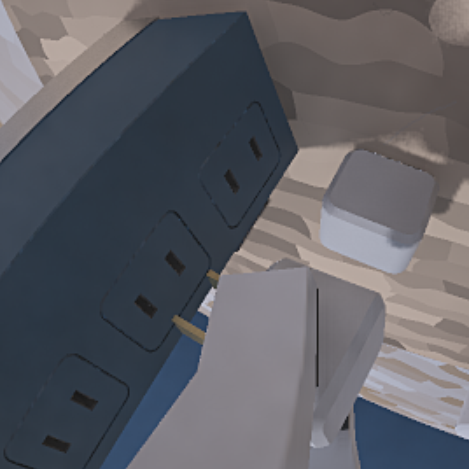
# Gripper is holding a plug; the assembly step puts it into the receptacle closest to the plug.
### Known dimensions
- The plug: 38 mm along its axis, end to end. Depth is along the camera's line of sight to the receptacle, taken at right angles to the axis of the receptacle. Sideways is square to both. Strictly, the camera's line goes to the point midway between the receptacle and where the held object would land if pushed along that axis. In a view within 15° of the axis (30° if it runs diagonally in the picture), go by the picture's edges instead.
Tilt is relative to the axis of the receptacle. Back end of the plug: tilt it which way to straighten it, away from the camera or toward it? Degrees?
Toward the camera, 7°
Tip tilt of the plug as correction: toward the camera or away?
As correction, the tip should be tilted 7° away from the camera.
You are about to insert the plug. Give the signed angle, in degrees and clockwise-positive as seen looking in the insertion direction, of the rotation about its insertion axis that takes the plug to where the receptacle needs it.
-4°
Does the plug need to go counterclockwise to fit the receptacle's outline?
Yes
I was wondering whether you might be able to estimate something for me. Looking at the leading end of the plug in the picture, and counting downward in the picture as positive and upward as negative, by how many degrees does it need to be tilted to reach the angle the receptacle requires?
+4°
